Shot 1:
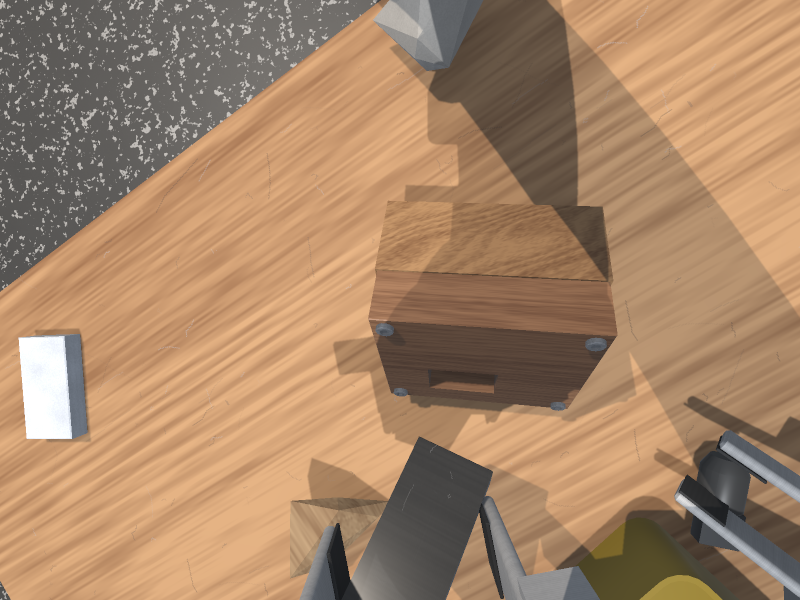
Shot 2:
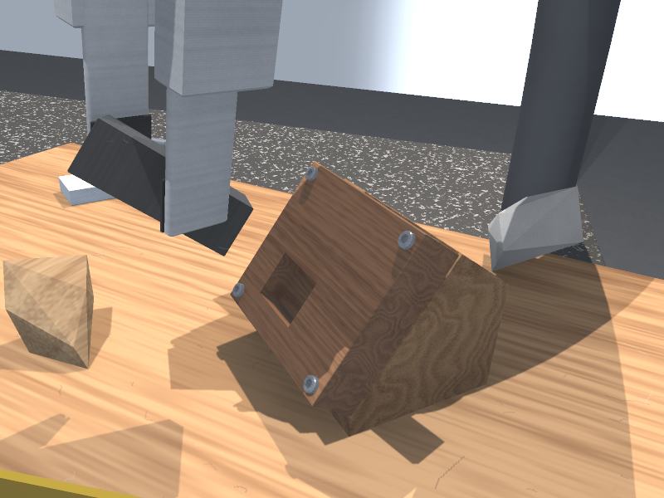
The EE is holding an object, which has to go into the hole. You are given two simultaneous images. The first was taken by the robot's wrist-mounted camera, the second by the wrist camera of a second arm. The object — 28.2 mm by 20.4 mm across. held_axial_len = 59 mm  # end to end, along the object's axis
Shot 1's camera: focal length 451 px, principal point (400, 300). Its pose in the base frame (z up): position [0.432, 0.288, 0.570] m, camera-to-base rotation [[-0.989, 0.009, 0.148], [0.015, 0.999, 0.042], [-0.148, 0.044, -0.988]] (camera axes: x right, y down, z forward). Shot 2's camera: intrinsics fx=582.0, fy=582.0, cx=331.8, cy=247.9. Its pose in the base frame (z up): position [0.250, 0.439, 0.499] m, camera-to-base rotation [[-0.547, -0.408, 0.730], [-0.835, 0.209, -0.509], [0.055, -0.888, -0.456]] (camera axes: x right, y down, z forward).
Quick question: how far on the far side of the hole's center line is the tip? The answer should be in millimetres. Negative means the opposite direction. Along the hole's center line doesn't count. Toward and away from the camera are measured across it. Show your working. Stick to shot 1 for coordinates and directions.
Shot 1: tip at (455, 460), hole at (462, 381)
Shot 2: tip at (235, 224), hole at (286, 288)
Let g be the gap along the axis, d the offset away from shot 1's camera, and s the offset to the right in shot 1
s ≈ -0.8 mm
In shot 1 it looks 28.8 mm out along the axis: 0.93 g + 0.37 d = 28.8
In shot 2 it looks -15.0 mm across the axis (down is positive): 0.96 d + 0.27 s = -15.0
Solving: g = 37.1 mm, d = -15.4 mm
Answer: -15.4

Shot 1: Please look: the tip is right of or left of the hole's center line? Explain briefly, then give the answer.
Tip at (455, 460), hole at (462, 381)
Gap along the axis ≈ 37.1 mm
Pushed straight in, it lands at (461, 367)
Its miss has a component of 1.8 px left
Scale that way ≈ 2.36 px/mm
Offset = 1.8 / 2.36 = 0.8 mm
Answer: left

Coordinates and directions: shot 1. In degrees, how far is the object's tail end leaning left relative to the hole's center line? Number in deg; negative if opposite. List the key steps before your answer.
Tip at (455, 460)
30 mm back along its center line: (420, 542)
If it were straight, that would be at (449, 551)
The difference has a component of 29.9 px left
At about 2.98 px/mm, that's 29.9 / 2.98 = 10.0 mm
Its tail end leans asin(10.0 / 30) = 19° that way, so its tip points right
Answer: 19

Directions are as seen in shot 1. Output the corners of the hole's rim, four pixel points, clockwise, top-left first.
(427, 369), (498, 375), (493, 393), (429, 387)

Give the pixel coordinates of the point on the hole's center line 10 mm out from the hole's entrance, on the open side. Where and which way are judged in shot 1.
(460, 403)

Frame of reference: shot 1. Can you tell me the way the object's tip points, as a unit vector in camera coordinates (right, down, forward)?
[0.45, -0.78, 0.44]

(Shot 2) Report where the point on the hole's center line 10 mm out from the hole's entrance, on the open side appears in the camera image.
(269, 280)

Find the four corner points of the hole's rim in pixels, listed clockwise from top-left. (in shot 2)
(285, 252), (316, 283), (288, 327), (259, 292)

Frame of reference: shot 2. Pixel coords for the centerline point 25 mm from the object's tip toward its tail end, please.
(176, 190)

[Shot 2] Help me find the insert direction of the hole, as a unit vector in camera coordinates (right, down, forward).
[0.69, 0.35, 0.64]

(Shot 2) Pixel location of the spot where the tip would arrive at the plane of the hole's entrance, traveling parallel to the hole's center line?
(305, 257)

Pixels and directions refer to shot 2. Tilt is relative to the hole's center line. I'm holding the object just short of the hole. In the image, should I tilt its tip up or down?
Up

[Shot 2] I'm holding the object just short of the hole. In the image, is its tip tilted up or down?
Down

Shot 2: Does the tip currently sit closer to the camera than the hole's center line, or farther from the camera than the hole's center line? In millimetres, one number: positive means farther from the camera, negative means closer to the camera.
-2.8
